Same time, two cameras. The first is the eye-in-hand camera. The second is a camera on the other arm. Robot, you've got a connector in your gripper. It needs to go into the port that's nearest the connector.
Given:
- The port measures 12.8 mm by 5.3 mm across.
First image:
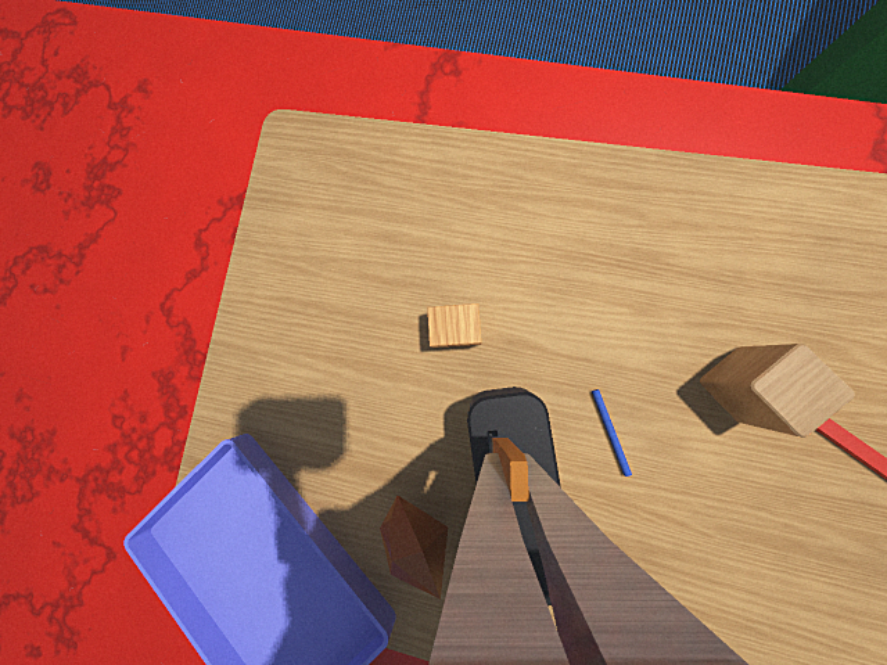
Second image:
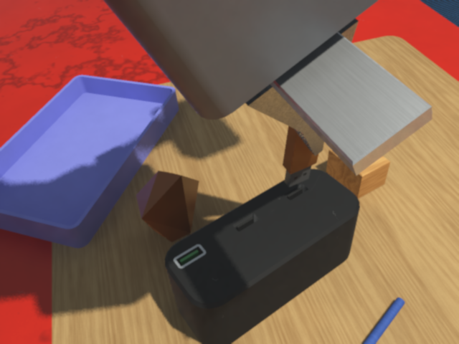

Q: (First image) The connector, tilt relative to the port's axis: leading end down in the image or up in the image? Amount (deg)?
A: down, 1 degree
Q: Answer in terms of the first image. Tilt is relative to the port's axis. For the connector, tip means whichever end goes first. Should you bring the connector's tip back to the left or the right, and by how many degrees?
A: The right, 7°
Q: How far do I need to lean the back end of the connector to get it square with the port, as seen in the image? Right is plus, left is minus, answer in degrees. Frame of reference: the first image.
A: -7°
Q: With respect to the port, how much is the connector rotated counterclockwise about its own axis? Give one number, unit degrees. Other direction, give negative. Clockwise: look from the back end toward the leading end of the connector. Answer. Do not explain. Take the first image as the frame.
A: -7
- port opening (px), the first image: (494, 443)
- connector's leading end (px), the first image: (495, 449)
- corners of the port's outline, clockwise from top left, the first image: (486, 431), (497, 430), (501, 456), (490, 457)
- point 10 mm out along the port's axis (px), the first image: (494, 448)
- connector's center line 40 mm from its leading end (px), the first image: (514, 474)
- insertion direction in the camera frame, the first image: [0.12, 0.10, 0.99]
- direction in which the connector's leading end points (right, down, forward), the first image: [0.00, 0.12, 0.99]
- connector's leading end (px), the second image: (296, 180)
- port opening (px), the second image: (296, 191)
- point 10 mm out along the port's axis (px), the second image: (297, 178)
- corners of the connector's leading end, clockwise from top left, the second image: (283, 181), (303, 172), (308, 179), (288, 187)
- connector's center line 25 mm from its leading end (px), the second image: (303, 145)
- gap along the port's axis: 9 mm
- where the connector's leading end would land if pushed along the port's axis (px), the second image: (295, 192)
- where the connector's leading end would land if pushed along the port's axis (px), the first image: (495, 445)
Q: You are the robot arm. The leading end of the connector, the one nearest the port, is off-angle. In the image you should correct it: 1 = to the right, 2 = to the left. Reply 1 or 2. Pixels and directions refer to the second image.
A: 1
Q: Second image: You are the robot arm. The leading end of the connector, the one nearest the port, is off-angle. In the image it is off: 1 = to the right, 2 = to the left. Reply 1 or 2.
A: 2
